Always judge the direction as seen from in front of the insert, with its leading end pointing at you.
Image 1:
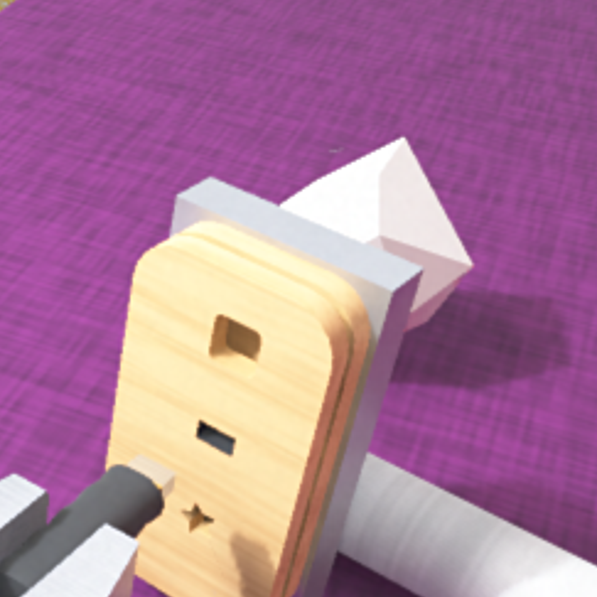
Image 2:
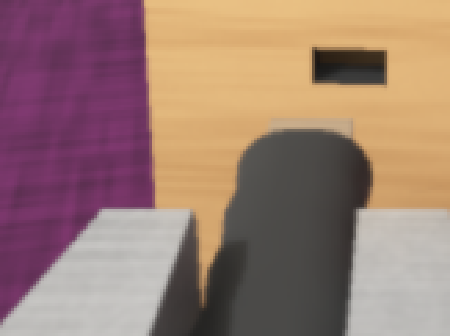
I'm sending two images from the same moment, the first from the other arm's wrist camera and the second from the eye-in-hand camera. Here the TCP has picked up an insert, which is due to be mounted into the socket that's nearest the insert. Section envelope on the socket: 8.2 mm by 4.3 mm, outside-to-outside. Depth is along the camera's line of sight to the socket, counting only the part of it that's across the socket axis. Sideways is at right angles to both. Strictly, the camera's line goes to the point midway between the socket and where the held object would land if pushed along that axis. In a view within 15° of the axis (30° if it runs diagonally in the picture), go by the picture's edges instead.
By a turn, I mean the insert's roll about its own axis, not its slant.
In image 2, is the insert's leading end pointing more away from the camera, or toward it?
Away

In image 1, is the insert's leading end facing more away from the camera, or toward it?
Away
